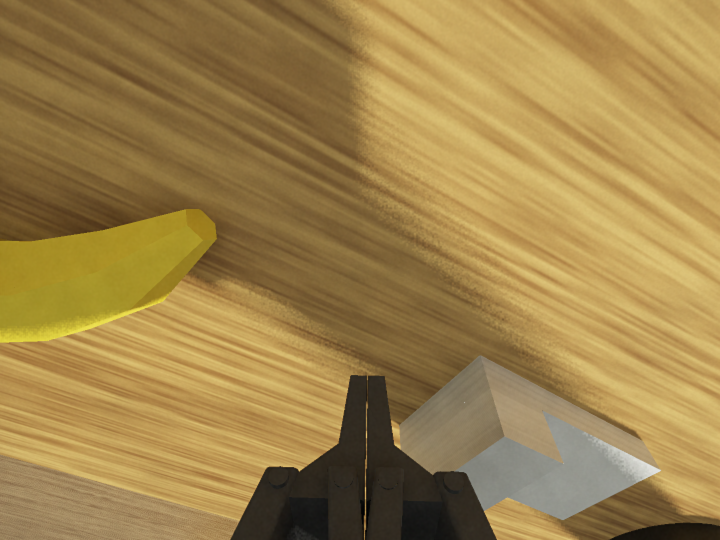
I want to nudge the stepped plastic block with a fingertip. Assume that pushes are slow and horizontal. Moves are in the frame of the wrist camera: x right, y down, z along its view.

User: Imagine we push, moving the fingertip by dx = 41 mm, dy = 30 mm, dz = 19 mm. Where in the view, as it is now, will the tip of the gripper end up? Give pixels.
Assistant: (477, 465)

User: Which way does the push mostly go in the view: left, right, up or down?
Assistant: right

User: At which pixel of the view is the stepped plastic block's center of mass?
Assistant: (512, 450)

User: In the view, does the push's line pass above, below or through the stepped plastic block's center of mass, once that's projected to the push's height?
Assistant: Through it

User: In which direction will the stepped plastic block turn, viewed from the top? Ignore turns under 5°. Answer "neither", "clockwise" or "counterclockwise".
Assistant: neither
